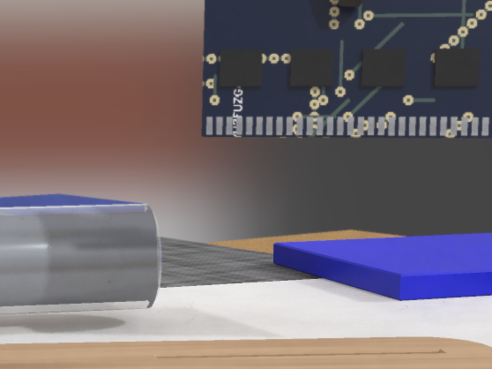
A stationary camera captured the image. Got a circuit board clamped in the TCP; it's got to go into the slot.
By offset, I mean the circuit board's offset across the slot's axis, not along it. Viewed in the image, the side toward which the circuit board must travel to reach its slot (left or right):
Left
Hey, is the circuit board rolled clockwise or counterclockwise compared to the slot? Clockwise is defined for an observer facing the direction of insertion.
Clockwise
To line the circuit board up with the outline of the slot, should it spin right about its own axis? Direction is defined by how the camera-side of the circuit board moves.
Yes
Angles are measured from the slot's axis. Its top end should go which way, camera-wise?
Toward the camera.
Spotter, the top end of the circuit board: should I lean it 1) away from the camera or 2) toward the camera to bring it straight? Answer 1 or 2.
2
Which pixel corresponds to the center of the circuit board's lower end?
(345, 137)
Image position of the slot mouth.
(299, 353)
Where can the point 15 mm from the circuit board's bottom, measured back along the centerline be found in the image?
(348, 61)
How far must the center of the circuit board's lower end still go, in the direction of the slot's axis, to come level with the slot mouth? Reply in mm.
44.3 mm
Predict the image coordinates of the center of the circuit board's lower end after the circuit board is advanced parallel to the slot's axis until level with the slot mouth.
(339, 353)
